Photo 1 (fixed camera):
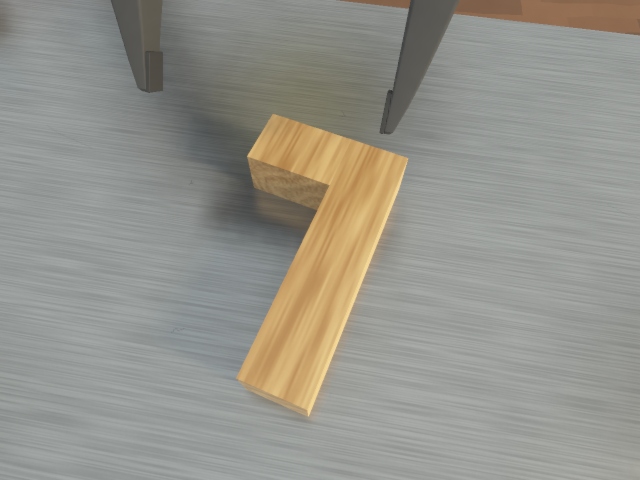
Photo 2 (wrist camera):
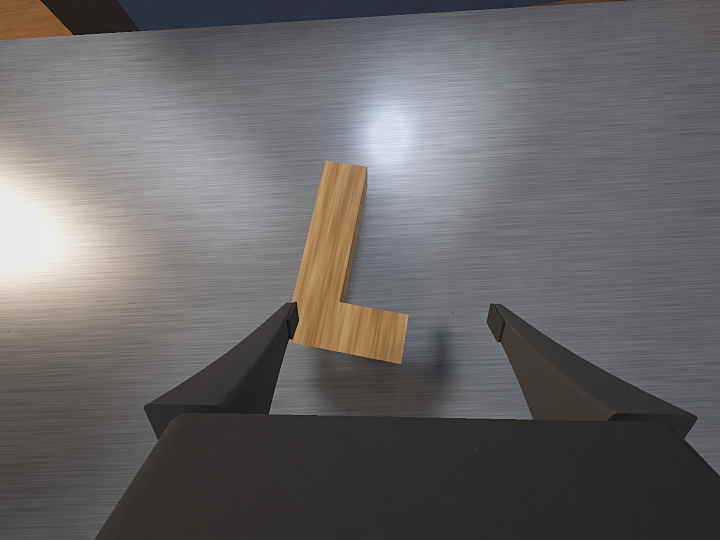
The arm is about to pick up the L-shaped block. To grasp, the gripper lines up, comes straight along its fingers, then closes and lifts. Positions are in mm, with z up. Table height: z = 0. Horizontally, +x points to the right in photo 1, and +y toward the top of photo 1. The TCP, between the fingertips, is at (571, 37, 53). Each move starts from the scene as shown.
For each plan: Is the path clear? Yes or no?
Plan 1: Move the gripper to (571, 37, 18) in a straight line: No
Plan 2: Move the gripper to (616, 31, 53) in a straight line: Yes
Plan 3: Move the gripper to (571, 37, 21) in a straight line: No
